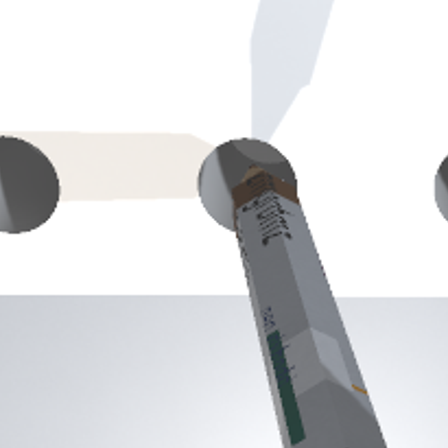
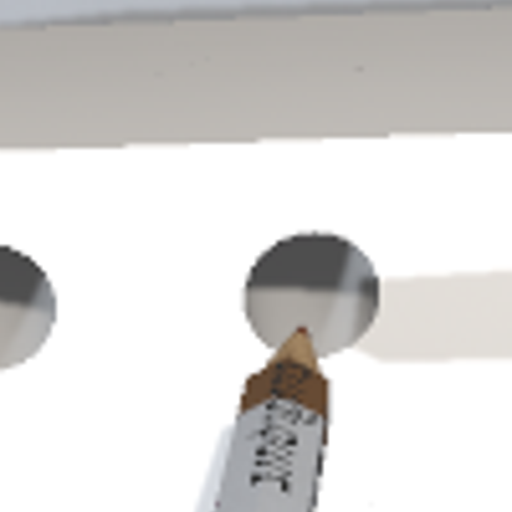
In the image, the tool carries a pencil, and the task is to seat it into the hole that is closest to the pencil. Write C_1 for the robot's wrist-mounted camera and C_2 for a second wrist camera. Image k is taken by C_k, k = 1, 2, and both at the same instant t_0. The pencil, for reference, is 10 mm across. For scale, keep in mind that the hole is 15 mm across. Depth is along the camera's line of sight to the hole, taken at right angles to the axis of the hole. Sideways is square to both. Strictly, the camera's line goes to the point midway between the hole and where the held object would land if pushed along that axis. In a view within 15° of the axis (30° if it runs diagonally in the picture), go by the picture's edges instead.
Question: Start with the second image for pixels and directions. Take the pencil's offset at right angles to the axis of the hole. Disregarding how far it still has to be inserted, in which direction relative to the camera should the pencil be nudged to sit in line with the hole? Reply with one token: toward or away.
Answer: toward
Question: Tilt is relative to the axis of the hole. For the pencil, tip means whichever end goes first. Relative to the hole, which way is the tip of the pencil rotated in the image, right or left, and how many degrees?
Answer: Right, 9 degrees
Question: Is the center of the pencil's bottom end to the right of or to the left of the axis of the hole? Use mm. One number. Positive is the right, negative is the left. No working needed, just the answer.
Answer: -1.8
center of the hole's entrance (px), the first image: (247, 187)
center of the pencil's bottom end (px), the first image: (253, 167)
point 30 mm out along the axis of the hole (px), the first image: (228, 249)
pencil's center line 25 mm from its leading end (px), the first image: (267, 217)
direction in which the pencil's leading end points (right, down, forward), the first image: [-0.22, -0.43, 0.87]
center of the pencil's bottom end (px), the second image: (302, 329)
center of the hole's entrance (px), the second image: (311, 296)
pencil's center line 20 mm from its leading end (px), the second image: (287, 403)
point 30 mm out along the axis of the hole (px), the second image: (337, 410)
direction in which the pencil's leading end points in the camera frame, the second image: [0.17, -0.51, 0.85]
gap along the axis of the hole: 1.3 mm
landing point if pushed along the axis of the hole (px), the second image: (301, 325)
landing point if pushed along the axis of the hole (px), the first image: (254, 165)
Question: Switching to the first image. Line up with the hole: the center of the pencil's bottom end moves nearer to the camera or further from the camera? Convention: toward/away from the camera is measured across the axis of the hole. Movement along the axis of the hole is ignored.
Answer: further
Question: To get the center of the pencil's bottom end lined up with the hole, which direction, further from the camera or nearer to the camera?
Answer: further
